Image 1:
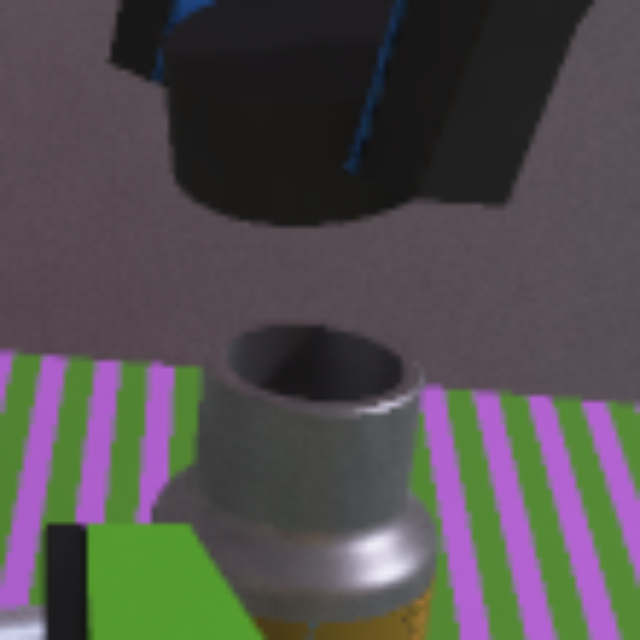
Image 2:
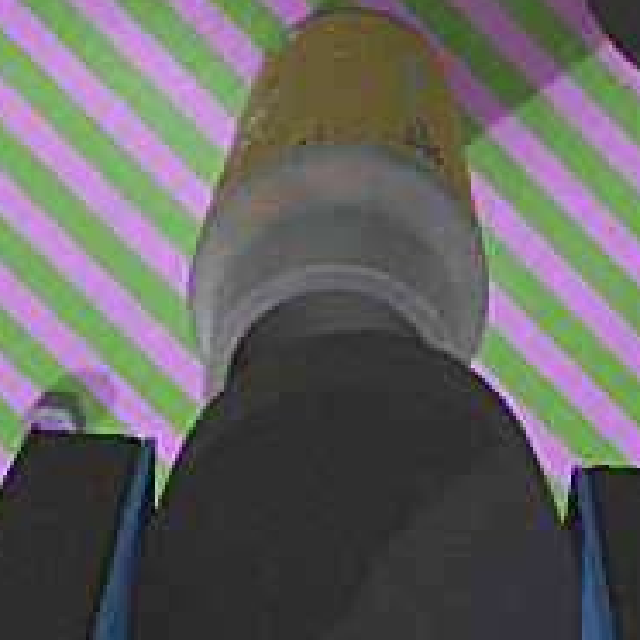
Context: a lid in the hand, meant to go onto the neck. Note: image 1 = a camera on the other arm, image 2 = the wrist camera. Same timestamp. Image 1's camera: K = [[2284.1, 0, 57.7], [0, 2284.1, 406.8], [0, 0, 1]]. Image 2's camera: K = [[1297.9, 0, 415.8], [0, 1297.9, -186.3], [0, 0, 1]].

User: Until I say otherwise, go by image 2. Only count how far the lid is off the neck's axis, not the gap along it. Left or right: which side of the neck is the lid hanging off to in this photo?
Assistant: right

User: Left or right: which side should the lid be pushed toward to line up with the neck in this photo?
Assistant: left

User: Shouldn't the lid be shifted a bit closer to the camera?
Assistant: No

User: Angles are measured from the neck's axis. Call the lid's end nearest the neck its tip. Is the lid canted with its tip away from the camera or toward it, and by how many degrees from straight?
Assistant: Tip away from the camera, 12°

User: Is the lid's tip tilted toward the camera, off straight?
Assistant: No.
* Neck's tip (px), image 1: (314, 362)
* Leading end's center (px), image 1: (310, 160)
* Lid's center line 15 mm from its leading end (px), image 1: (304, 41)
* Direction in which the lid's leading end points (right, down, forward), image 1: [0.10, 0.83, 0.54]
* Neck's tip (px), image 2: (331, 393)
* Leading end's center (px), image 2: (356, 533)
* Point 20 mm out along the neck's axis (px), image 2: (323, 512)
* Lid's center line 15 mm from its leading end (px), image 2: (356, 621)
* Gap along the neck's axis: 25.3 mm
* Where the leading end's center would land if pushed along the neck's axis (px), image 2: (360, 379)
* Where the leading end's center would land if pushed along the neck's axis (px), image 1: (288, 356)

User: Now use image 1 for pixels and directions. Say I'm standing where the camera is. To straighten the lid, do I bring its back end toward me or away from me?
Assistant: Away
